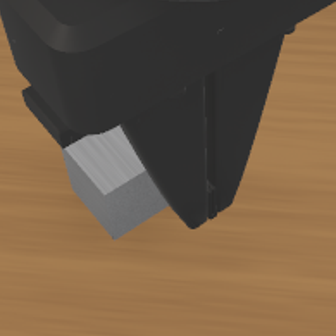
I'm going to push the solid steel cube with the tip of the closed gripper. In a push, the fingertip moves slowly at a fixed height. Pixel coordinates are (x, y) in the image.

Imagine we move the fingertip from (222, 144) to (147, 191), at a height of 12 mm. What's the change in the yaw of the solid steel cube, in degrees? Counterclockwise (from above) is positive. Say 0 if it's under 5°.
-52
